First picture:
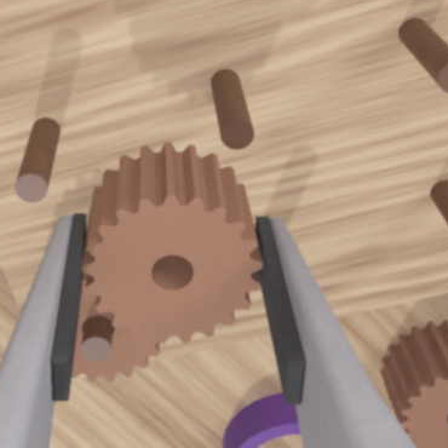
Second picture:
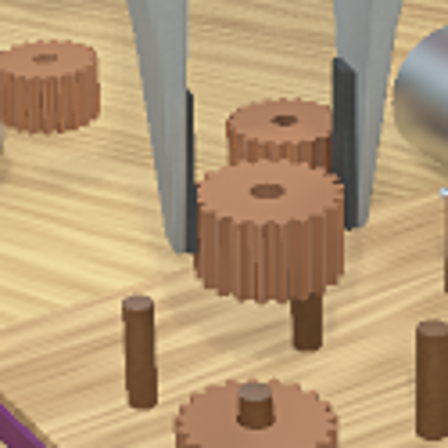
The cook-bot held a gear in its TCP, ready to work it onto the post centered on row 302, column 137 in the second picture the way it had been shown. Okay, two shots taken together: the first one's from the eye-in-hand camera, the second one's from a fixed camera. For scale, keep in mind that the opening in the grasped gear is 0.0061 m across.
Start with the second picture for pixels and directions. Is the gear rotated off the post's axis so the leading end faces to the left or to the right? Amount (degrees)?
0°
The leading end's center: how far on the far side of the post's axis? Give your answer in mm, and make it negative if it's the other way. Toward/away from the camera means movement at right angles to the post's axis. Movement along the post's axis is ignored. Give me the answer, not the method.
4.2
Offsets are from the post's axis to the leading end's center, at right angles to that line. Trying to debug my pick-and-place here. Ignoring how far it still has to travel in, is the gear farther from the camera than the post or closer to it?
Farther
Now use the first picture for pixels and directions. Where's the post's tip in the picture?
(31, 188)
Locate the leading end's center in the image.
(169, 212)
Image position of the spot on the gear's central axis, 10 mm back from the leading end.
(171, 252)
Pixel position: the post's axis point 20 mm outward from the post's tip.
(10, 268)
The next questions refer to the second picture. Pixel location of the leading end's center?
(268, 268)
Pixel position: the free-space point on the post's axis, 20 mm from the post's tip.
(132, 196)
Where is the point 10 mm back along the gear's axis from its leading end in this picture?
(267, 215)
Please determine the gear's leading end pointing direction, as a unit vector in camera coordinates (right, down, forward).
[0.08, 0.92, 0.39]
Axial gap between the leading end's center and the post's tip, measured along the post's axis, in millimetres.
3.7 mm
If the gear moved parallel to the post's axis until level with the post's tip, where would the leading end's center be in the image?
(269, 287)
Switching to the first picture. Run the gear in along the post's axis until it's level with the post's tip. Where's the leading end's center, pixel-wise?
(168, 199)
